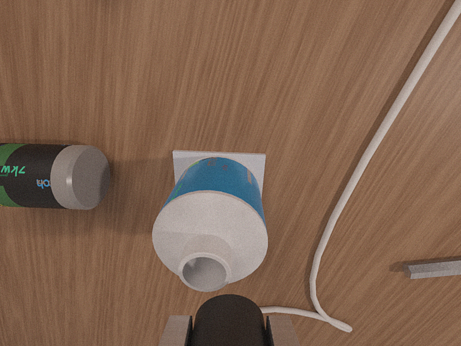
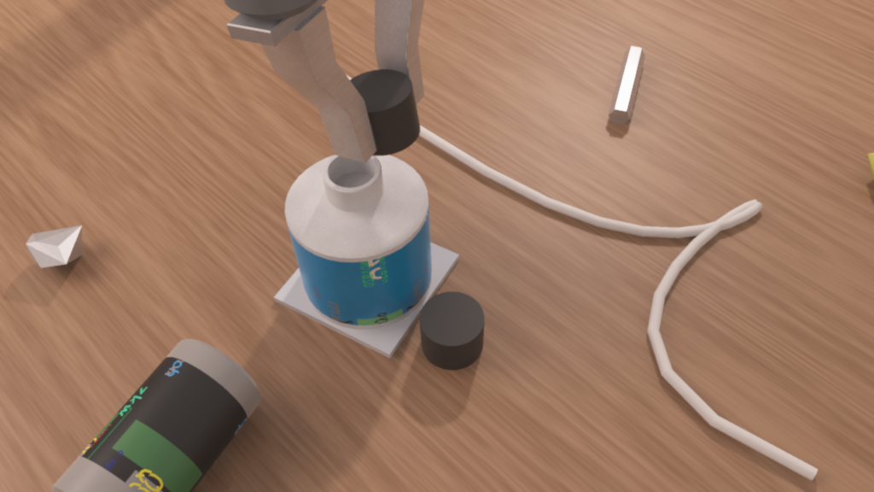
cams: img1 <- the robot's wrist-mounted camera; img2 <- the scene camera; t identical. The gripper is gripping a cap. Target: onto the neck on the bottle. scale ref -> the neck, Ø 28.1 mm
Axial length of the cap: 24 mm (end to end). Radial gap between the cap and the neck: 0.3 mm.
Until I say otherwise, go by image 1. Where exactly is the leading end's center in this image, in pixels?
(229, 321)

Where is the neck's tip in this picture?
(204, 273)

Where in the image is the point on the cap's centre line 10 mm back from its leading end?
(229, 343)

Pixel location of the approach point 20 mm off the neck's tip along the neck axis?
(197, 311)

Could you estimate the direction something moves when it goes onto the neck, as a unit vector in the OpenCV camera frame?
[0.04, -0.41, 0.91]

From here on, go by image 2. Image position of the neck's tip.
(351, 169)

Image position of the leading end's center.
(385, 133)

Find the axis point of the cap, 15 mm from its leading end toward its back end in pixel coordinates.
(379, 107)

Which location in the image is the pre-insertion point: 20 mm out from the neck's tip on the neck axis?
(346, 138)

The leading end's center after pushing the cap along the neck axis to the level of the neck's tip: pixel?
(388, 159)

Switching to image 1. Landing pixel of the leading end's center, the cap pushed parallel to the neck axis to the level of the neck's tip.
(230, 290)

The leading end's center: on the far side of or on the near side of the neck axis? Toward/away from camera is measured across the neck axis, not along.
far side

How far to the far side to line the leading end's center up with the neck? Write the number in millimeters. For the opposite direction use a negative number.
-10.4

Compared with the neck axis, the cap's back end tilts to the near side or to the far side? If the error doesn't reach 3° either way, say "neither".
near side

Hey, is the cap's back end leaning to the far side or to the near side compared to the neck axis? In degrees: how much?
9° to the near side

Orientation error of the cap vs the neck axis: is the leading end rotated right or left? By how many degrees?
1° left

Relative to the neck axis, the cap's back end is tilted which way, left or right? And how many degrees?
1° right
